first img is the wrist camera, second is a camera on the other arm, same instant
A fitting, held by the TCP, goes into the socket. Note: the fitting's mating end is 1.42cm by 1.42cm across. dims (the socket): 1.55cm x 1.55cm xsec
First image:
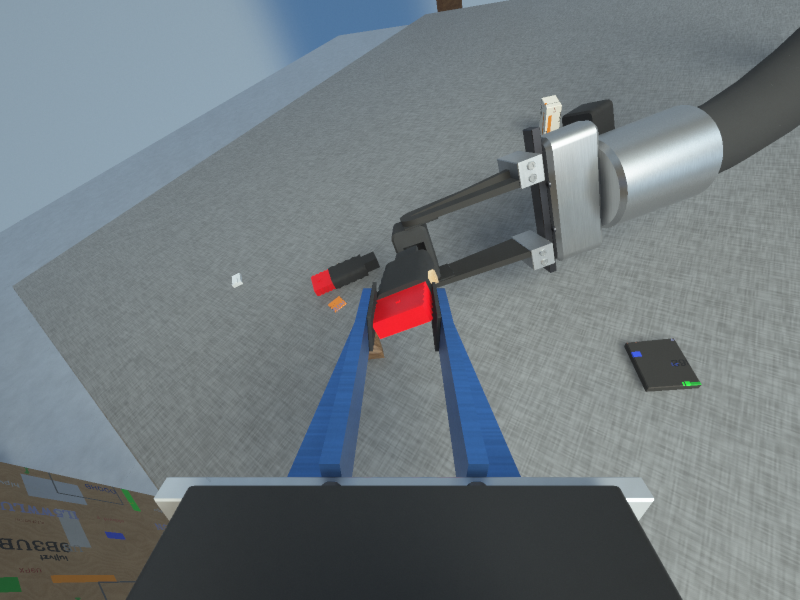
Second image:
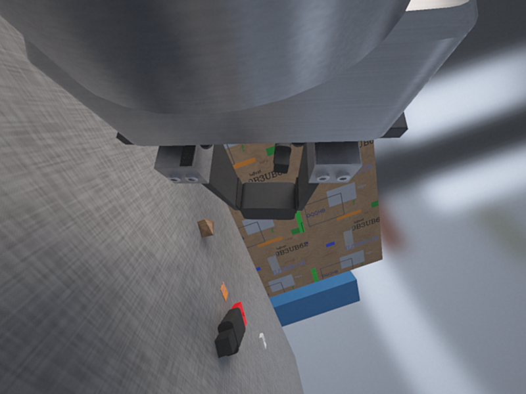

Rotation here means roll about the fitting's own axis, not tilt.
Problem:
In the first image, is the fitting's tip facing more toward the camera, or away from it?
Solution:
Away
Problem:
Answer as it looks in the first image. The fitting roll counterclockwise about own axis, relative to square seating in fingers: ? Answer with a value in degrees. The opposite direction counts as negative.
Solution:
25.5
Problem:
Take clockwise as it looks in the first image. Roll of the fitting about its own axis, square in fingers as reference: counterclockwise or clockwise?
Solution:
Counterclockwise
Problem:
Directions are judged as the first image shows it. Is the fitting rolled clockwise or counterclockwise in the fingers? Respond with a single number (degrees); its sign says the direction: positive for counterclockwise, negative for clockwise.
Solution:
25.5
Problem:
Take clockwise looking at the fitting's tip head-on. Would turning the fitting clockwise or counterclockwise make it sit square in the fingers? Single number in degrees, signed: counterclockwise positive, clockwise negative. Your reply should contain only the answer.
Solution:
25.5
